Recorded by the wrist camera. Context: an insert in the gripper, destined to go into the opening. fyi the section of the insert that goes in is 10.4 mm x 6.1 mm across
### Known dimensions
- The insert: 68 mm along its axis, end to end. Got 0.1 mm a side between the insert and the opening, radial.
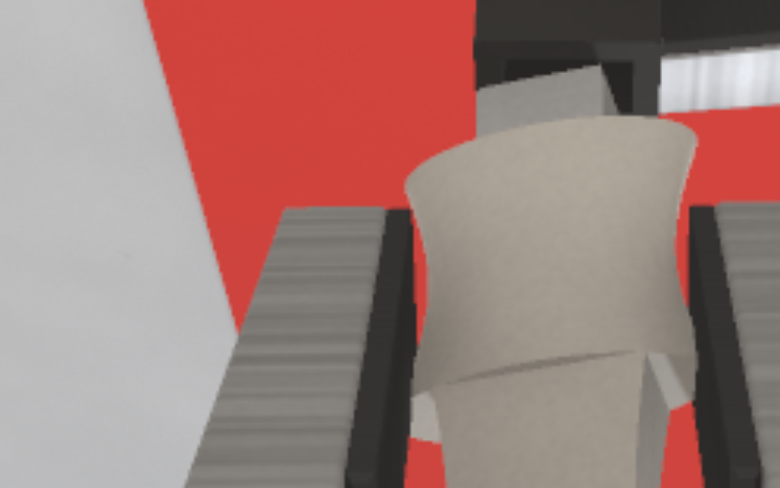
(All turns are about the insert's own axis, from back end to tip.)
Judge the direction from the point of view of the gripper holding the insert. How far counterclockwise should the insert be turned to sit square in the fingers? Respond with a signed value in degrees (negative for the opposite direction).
-14.9
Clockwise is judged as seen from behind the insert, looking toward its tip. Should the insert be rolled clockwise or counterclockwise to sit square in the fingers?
Clockwise
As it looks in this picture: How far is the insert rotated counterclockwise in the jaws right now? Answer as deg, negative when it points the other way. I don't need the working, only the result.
14.9
